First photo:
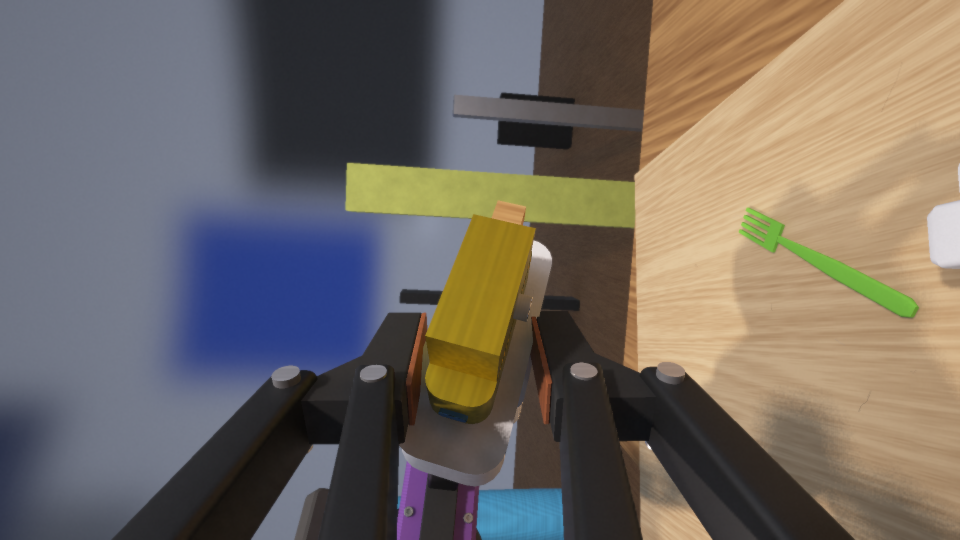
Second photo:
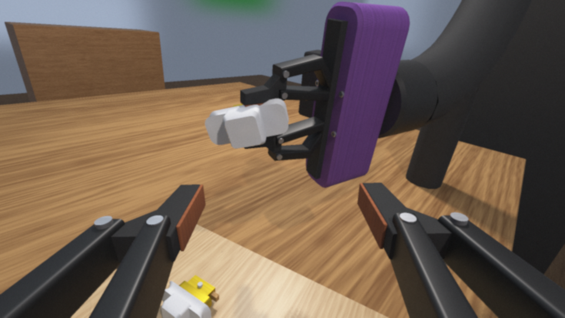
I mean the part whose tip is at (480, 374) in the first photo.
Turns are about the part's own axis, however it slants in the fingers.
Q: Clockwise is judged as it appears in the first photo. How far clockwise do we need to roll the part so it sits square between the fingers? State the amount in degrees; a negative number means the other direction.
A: -17
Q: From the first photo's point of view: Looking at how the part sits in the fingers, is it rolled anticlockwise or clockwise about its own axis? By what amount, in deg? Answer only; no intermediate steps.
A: Clockwise, 17°
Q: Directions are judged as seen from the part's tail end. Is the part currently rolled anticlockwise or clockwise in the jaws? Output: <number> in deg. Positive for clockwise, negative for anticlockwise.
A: +17
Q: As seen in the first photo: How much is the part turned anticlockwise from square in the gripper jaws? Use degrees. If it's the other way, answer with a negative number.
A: -17
